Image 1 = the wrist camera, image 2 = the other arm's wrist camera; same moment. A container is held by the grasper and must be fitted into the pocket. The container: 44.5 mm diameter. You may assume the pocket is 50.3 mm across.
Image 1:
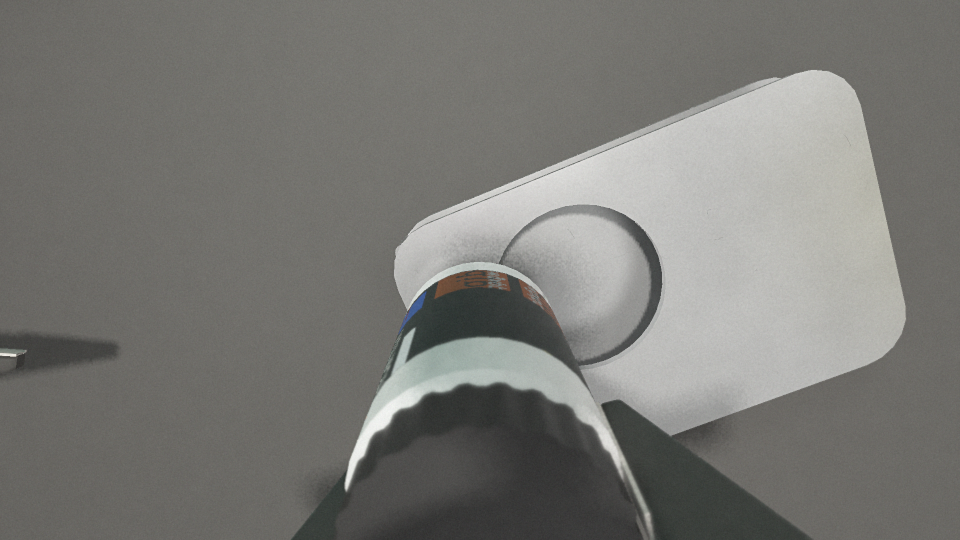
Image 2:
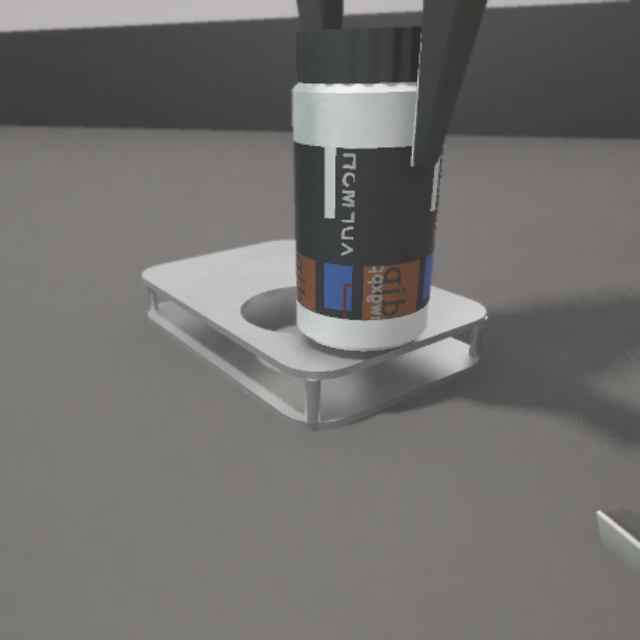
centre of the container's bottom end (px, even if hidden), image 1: [479, 334]
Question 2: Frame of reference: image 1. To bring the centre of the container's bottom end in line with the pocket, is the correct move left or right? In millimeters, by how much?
right, 31.7 mm
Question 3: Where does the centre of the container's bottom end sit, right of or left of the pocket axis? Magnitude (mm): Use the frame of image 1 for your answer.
left, 31.7 mm
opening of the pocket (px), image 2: [305, 307]
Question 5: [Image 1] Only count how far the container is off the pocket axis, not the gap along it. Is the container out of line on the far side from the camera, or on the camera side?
On the far side from the camera, 2.7 mm.
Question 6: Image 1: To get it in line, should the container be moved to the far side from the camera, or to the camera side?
To the camera side, 2.7 mm.
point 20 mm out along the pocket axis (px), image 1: [594, 311]
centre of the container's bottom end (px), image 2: [361, 326]
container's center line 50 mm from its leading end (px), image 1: [482, 422]
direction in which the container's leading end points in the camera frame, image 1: [-0.01, -0.24, 0.97]
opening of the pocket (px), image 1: [579, 290]
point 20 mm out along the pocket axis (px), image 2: [304, 256]
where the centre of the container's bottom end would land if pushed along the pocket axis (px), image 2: [360, 333]
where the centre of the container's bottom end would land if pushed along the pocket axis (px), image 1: [479, 331]
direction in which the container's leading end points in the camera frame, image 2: [0.02, 0.86, 0.51]
